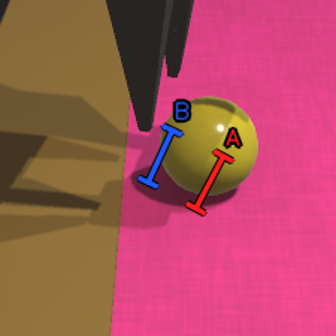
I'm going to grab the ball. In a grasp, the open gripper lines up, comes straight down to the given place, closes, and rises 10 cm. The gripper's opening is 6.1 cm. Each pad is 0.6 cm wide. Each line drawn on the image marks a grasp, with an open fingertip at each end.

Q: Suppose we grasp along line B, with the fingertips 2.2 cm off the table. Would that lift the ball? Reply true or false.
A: false
